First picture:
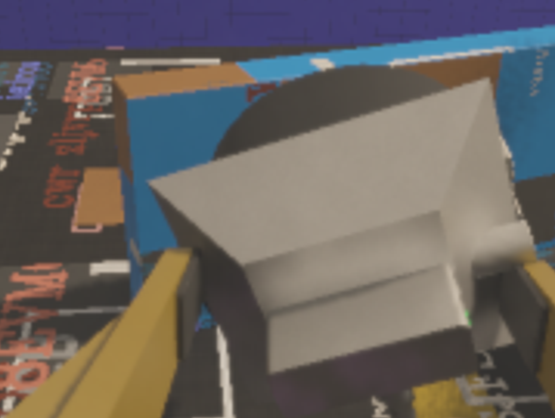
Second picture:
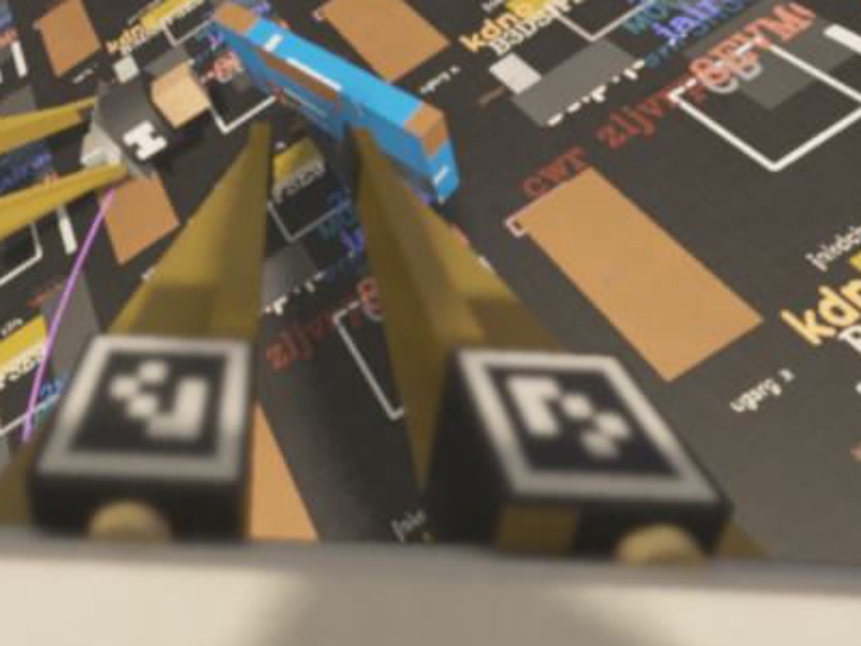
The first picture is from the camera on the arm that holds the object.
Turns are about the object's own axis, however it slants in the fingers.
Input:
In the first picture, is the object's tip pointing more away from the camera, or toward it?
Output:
away
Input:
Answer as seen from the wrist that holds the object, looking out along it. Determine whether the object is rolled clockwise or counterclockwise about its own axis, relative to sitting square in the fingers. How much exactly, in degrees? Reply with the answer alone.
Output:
19° counterclockwise
